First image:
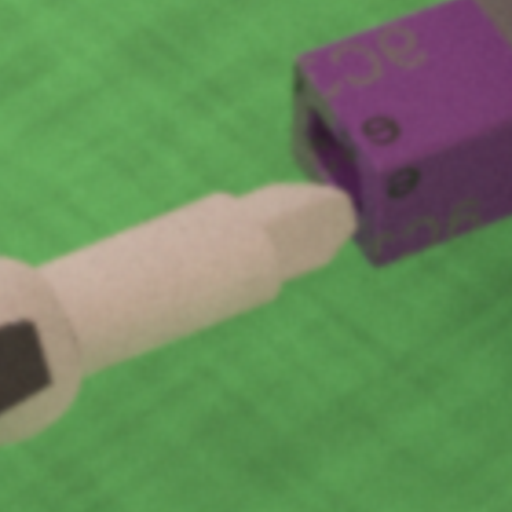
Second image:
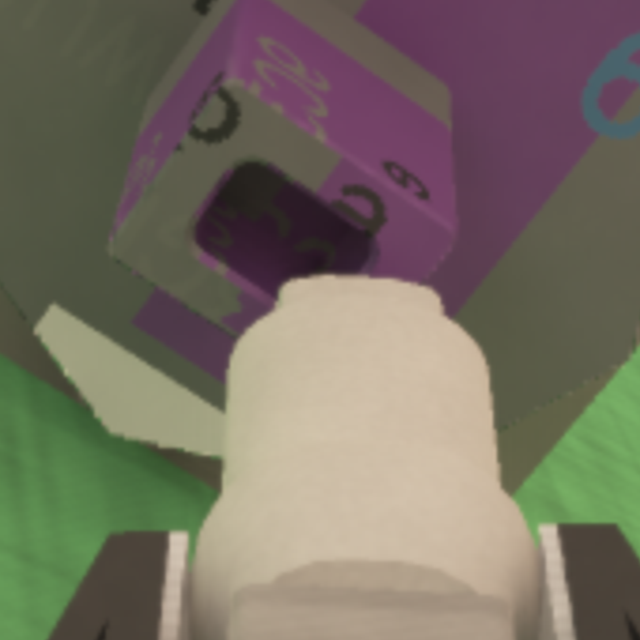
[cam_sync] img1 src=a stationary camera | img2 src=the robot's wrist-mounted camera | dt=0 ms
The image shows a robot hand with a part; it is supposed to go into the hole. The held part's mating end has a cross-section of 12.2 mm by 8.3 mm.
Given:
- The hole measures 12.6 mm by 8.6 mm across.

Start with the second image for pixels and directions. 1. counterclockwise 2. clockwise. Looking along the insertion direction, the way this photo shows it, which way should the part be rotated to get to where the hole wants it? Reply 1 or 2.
2
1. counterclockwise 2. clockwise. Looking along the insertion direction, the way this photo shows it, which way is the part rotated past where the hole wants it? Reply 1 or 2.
1
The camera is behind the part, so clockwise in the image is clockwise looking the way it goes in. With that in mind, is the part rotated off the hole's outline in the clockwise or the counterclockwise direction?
It's rotated off in the counterclockwise direction.
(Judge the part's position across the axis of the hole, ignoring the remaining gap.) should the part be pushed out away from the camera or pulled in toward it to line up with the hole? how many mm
pulled in toward the camera, 3 mm
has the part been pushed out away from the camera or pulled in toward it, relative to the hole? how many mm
pushed out away from the camera, 3 mm
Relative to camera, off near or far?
Far
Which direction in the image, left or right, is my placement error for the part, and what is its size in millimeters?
Right, 6 mm
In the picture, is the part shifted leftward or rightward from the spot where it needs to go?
It's shifted rightward.
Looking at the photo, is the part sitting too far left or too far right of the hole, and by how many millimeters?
Too far right, 6 mm
